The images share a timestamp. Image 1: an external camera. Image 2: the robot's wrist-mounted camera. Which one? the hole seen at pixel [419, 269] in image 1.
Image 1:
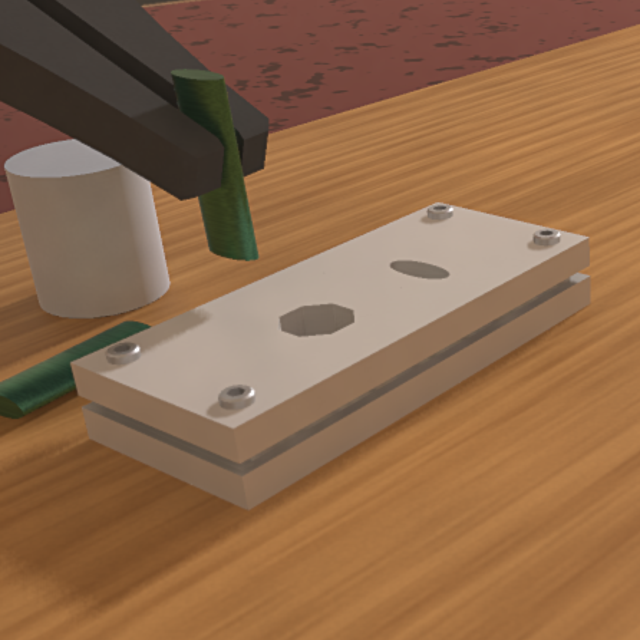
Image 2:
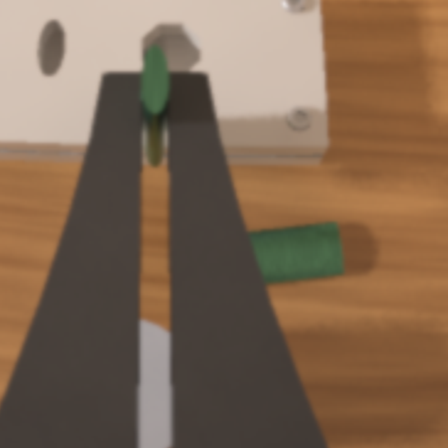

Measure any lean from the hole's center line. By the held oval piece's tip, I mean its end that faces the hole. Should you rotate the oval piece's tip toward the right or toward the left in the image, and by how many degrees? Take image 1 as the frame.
Toward the left, 2°
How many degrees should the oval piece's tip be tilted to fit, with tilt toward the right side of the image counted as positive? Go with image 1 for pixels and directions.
-2°
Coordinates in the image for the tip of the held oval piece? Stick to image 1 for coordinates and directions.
(233, 253)
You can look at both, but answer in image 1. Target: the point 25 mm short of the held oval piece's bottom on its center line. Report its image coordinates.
(203, 105)
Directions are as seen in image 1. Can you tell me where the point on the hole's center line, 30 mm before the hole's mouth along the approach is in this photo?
(402, 96)
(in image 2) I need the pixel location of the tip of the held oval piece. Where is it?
(155, 138)
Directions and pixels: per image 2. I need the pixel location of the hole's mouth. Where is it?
(51, 47)
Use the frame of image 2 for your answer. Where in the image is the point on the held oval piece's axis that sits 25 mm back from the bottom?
(155, 90)
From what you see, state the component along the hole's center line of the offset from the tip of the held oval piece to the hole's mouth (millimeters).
6.2 mm
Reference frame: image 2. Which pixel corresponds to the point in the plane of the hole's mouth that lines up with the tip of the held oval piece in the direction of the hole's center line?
(156, 148)
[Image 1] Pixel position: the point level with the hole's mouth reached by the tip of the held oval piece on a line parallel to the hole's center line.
(239, 287)
